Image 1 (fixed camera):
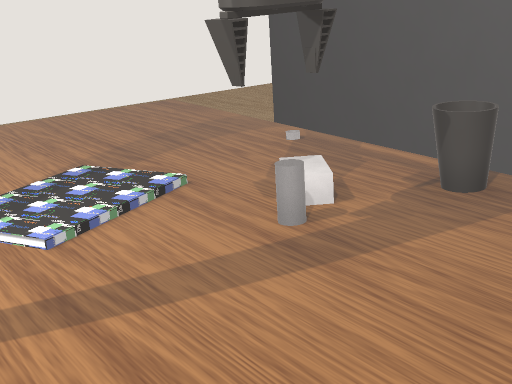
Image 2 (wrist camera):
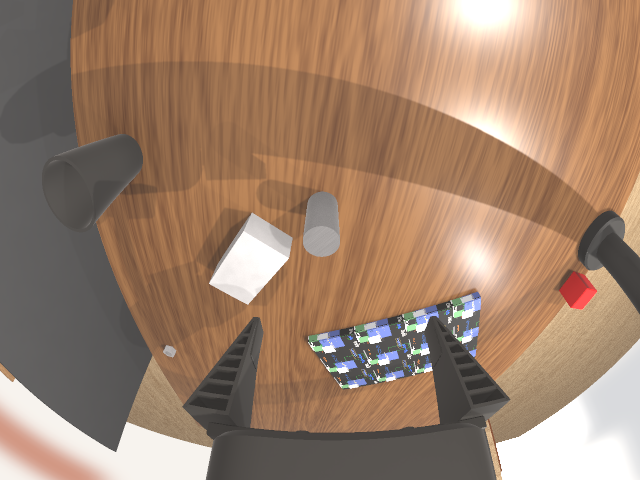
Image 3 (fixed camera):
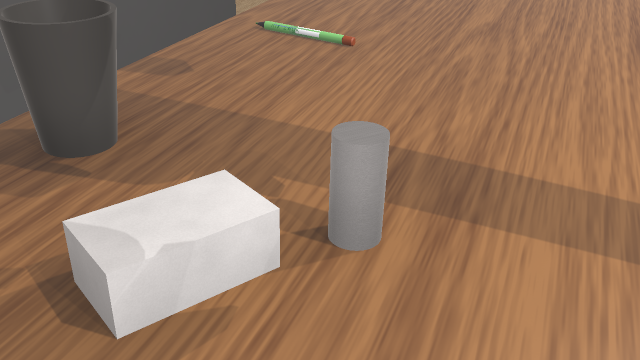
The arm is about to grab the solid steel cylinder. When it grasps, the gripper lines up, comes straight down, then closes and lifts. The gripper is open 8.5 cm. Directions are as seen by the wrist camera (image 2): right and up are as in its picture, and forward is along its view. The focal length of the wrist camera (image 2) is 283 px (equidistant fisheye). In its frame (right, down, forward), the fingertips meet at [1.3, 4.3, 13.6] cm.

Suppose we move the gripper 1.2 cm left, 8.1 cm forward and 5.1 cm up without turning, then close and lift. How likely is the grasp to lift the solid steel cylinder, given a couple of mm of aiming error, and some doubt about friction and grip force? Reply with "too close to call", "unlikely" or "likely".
likely
